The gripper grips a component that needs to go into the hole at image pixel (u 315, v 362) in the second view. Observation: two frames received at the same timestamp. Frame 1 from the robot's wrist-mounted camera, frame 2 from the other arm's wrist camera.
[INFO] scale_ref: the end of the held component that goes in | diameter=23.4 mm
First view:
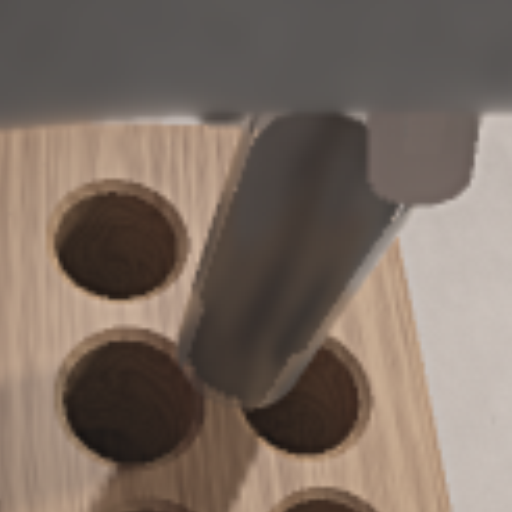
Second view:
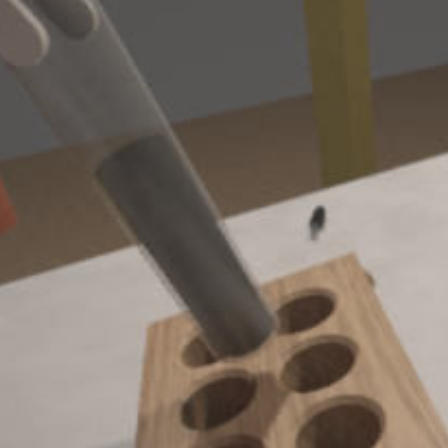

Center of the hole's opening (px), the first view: (302, 391)
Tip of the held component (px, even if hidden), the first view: (239, 349)
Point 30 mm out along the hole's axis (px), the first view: (356, 327)
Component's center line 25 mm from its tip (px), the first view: (266, 294)
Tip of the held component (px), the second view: (247, 338)
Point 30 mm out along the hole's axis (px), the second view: (284, 285)
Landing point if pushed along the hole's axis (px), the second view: (265, 376)
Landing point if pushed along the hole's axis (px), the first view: (219, 383)

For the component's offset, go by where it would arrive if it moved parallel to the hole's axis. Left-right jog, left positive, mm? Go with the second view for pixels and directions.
-16.8 mm

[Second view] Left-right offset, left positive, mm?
16.8 mm

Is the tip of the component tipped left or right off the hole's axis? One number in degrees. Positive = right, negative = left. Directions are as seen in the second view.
6

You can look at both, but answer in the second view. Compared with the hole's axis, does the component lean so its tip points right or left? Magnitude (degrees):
6° right

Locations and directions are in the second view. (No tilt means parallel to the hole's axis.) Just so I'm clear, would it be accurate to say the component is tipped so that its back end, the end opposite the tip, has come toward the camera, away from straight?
Yes
